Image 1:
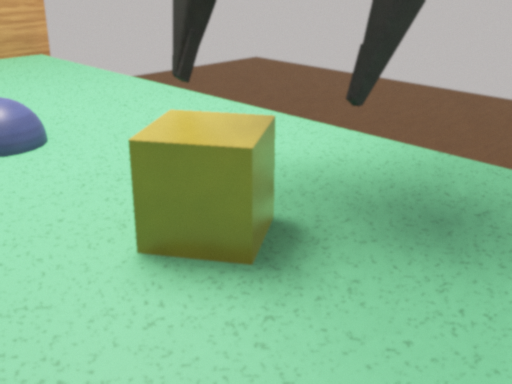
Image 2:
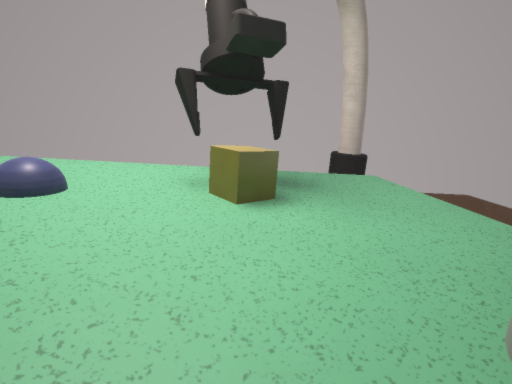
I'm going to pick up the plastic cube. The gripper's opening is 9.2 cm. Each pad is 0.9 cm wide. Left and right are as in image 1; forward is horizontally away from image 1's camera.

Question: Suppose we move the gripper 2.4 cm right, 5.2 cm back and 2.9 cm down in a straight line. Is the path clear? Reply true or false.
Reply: false
